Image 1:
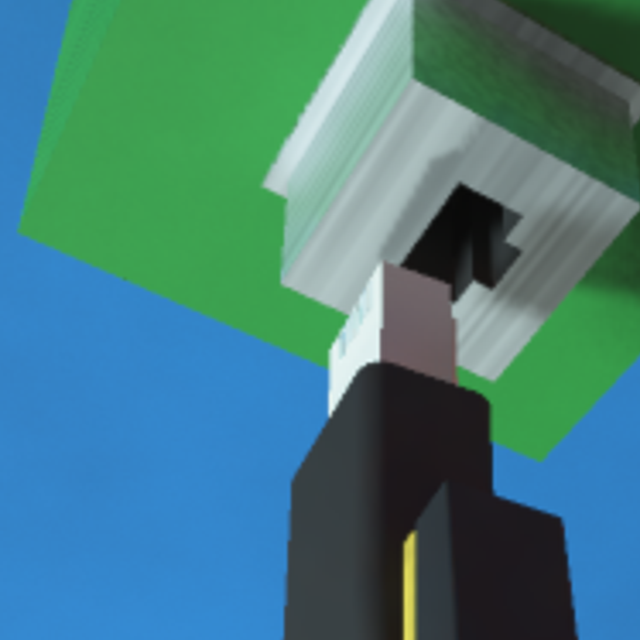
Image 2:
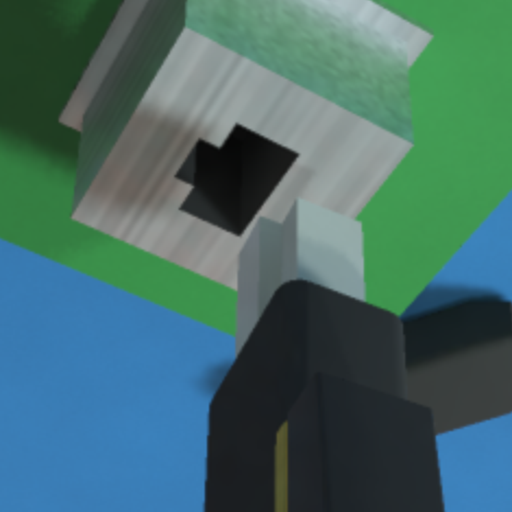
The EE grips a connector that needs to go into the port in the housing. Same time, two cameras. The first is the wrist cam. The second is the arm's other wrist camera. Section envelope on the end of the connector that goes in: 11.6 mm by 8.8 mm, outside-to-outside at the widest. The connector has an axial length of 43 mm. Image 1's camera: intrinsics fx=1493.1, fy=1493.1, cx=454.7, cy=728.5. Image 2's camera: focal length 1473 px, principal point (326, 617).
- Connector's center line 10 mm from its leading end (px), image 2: (303, 326)
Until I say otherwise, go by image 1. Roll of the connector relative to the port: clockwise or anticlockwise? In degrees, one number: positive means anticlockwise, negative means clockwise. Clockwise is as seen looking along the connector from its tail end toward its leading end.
6
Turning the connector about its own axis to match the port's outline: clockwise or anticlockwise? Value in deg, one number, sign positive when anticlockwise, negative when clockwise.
-6
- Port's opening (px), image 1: (457, 245)
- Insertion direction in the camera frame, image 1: [-0.01, -0.83, 0.56]
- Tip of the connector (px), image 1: (389, 315)
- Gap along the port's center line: 10 mm
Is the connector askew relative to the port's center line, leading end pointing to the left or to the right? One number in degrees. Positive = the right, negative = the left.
0
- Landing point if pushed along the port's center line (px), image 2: (302, 183)
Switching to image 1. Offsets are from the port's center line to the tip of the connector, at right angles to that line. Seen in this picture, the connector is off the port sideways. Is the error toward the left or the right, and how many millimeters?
Toward the left, 6 mm
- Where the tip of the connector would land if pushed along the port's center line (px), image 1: (390, 244)
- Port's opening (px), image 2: (238, 182)
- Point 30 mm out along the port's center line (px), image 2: (232, 413)
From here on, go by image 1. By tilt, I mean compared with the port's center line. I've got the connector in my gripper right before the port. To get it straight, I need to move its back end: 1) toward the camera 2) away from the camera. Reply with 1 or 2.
1
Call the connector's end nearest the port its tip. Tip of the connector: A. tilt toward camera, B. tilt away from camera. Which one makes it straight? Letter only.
B
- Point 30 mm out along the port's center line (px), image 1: (462, 480)
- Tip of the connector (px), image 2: (302, 254)
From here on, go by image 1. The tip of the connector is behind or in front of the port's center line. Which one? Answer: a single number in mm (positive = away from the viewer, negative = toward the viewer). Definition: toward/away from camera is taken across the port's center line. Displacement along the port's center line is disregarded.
0
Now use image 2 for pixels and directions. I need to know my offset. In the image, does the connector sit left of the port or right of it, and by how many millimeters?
Right of it, 6 mm
